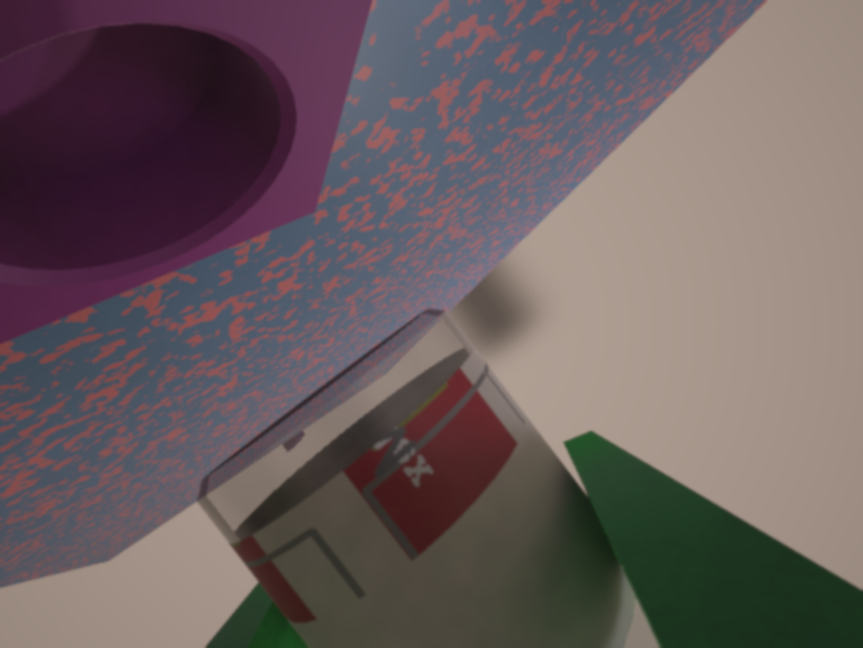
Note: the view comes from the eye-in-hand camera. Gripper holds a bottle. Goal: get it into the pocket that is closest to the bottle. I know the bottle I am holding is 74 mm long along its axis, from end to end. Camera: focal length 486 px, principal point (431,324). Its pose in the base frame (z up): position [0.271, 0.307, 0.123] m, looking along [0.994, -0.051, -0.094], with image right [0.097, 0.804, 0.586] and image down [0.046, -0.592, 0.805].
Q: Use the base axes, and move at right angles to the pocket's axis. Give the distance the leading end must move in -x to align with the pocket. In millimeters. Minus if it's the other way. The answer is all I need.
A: +8
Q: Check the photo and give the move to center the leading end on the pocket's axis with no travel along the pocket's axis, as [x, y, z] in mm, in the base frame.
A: [-7.7, -2.2, 0.0]
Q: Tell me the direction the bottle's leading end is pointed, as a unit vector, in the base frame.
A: [-0.11, -0.02, -0.99]
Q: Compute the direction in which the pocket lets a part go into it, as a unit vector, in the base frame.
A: [0.00, 0.00, -1.00]
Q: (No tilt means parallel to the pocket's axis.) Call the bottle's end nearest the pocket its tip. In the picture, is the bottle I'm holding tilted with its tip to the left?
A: Yes
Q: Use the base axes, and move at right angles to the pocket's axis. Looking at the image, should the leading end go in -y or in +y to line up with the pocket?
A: -y
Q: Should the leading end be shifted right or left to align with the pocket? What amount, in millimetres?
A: left, 5 mm
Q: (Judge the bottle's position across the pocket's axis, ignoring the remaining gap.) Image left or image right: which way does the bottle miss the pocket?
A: Image right
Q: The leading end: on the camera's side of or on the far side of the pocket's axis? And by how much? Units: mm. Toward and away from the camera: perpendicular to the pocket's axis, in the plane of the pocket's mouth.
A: far side, 7 mm
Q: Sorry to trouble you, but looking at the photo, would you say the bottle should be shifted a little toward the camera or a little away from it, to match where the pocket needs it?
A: toward
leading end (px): (323,388)
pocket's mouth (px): (144,180)
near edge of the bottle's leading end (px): (326,382)
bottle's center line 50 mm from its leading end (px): (508,629)
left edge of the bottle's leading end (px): (205,477)
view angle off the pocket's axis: 56 degrees
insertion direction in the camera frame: [-0.59, -0.80, 0.09]
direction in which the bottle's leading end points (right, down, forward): [-0.61, -0.80, -0.01]
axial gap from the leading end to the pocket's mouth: 42 mm
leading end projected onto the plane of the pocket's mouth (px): (184,187)
